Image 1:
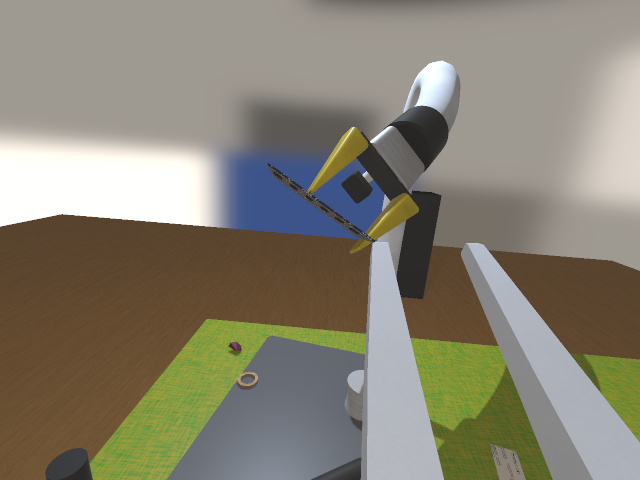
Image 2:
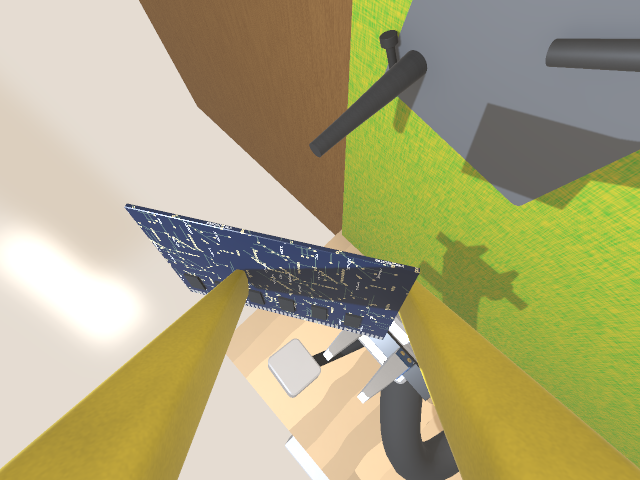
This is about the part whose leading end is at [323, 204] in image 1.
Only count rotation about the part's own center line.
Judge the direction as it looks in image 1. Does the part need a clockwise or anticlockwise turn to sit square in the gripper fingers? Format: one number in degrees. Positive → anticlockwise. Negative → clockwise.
-15
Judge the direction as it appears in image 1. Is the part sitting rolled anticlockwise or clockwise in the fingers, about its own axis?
Anticlockwise
